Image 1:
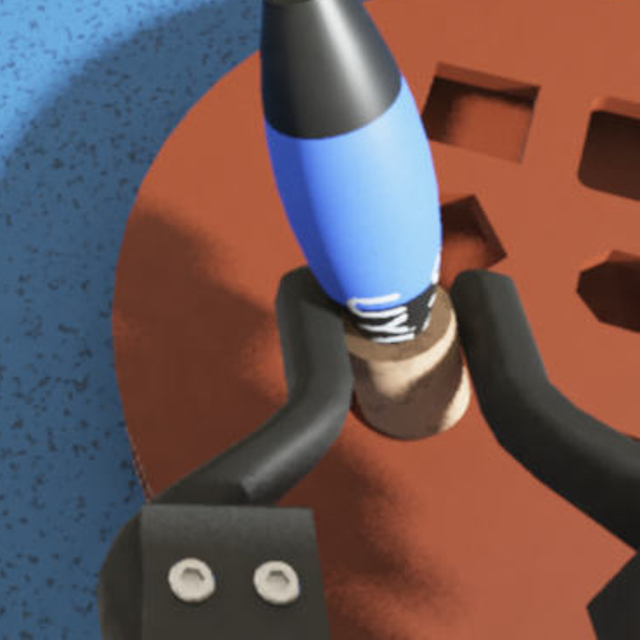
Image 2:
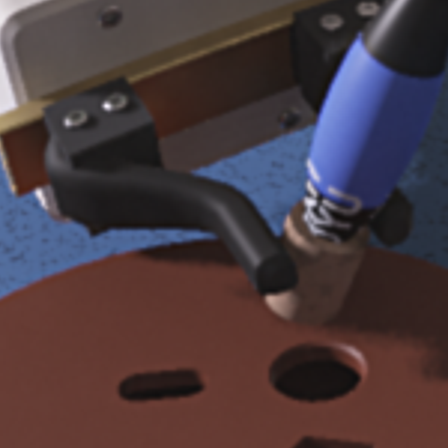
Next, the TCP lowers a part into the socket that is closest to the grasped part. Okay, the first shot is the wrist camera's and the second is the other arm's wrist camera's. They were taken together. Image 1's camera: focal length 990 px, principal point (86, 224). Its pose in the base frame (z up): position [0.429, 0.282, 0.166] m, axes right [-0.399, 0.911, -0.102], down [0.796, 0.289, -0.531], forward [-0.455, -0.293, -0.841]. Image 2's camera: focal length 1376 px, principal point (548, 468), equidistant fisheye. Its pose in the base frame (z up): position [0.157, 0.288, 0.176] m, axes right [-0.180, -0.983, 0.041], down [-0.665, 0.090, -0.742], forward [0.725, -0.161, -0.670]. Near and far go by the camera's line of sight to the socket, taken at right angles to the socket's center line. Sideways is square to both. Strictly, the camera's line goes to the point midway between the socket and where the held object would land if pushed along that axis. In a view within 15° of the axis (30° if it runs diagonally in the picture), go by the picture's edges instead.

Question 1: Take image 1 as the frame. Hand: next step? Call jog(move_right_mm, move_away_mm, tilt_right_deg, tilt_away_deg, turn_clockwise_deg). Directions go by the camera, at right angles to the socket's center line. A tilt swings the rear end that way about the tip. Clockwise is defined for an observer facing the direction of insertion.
jog(-2.7, 6.3, 21, -5, 0)
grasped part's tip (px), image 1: (413, 395)
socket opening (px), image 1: (397, 384)
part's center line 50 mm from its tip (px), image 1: (340, 129)
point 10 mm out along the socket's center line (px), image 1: (408, 357)
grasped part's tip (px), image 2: (300, 297)
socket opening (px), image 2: (317, 371)
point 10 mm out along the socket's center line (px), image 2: (314, 327)
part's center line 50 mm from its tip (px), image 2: (392, 76)
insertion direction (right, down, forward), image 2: [-0.04, 0.74, 0.67]
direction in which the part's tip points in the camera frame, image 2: [-0.40, 0.64, 0.65]
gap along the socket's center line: 12.2 mm
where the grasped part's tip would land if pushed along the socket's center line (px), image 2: (305, 350)
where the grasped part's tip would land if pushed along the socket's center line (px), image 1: (399, 426)
